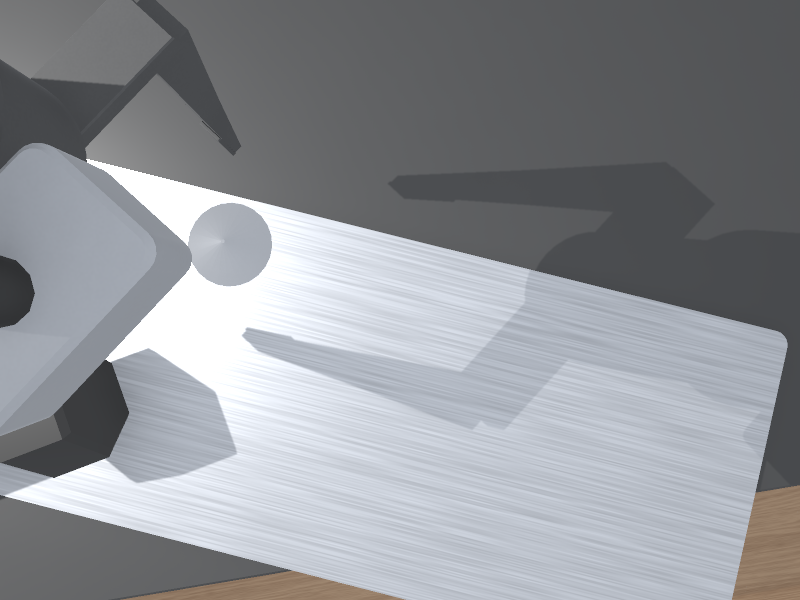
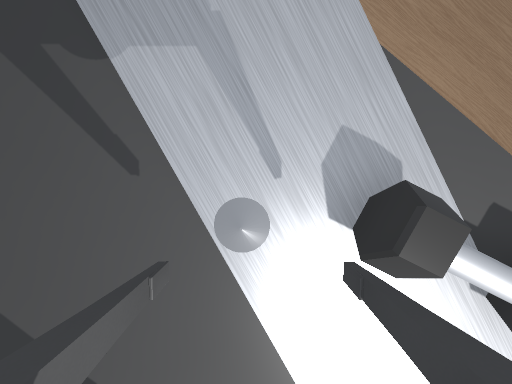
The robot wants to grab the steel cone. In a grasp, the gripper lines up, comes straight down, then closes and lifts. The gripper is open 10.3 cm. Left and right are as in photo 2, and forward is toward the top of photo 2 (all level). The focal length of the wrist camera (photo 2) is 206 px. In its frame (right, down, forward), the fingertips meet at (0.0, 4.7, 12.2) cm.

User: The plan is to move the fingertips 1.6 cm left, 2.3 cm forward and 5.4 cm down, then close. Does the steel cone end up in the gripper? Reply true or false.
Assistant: false

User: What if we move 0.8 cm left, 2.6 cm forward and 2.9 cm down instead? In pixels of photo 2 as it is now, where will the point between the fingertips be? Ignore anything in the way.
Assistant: (245, 217)

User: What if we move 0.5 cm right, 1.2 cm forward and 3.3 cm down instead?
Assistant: (263, 235)

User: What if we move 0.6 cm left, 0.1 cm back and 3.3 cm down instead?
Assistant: (248, 251)

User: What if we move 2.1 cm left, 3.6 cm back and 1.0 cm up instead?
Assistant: (219, 342)

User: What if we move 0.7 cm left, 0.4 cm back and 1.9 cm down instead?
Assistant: (246, 264)

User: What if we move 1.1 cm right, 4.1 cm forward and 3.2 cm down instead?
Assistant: (271, 196)

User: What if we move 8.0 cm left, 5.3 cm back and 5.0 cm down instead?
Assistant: (163, 303)

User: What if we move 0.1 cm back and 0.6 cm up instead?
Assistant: (255, 277)
